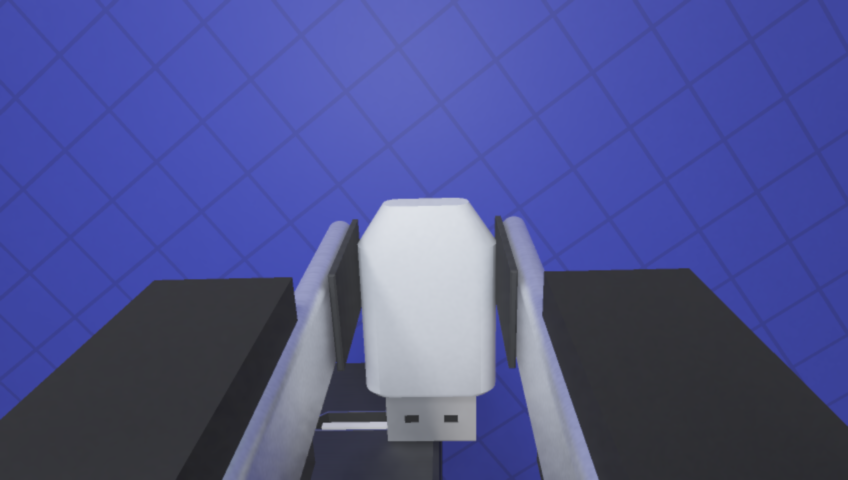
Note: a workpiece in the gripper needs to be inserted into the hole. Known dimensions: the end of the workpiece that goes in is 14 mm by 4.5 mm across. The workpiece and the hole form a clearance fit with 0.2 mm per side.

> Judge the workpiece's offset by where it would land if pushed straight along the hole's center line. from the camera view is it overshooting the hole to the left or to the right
to the right
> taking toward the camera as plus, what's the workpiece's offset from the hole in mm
+5.6 mm
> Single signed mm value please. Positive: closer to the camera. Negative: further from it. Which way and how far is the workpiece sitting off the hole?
5.6
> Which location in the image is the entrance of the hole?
(354, 420)
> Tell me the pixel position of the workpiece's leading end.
(432, 433)
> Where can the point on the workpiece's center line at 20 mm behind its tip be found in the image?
(429, 320)
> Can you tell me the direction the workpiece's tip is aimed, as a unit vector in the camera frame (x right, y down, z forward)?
[0.03, 0.96, 0.29]
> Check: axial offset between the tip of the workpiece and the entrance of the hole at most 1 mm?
yes
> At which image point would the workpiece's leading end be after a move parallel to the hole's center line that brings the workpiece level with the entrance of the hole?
(432, 434)
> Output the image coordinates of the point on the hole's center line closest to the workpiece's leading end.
(354, 419)
